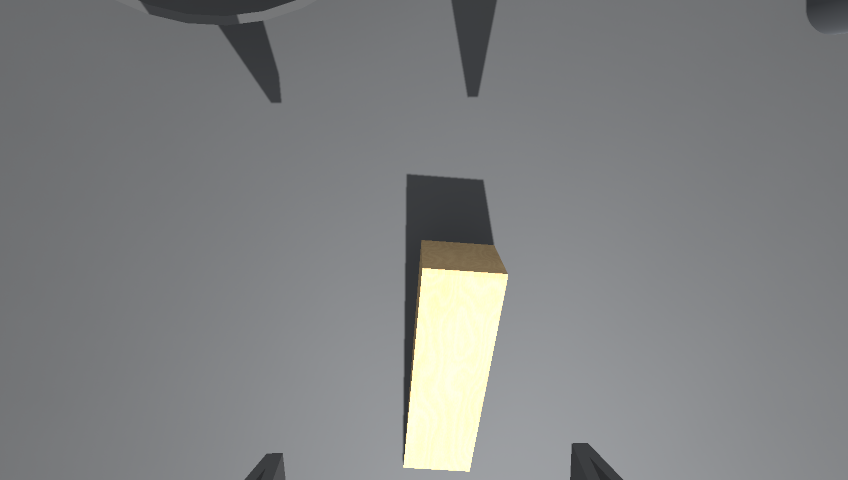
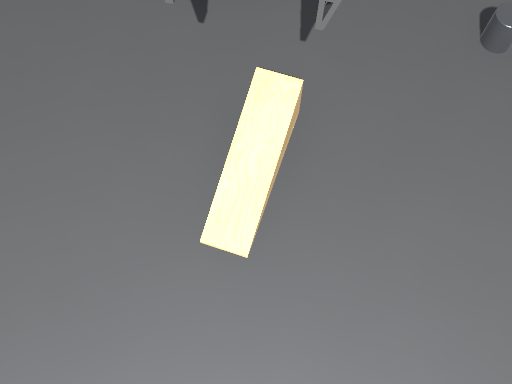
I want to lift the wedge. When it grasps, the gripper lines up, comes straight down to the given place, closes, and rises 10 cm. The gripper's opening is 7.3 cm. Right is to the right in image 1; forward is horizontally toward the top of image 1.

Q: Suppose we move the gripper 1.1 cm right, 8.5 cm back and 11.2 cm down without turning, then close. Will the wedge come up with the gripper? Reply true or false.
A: false

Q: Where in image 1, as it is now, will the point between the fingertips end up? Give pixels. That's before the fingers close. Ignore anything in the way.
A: [445, 469]

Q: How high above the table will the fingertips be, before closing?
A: 1.1 cm

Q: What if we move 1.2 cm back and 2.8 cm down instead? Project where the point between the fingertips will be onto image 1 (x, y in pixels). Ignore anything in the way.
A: [426, 440]

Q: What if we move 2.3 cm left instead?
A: [338, 467]

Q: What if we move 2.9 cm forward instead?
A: [428, 363]
